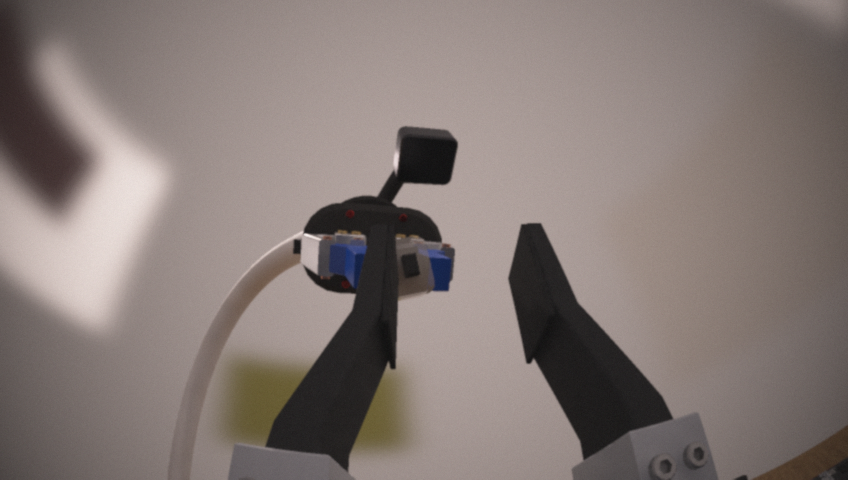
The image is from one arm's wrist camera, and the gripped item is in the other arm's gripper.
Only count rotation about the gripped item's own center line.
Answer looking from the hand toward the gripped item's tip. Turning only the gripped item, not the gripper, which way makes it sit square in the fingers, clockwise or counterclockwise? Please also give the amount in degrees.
Counterclockwise, 12°
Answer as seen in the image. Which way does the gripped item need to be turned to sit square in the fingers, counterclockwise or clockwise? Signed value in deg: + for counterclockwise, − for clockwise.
-12
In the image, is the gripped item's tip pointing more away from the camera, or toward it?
Toward
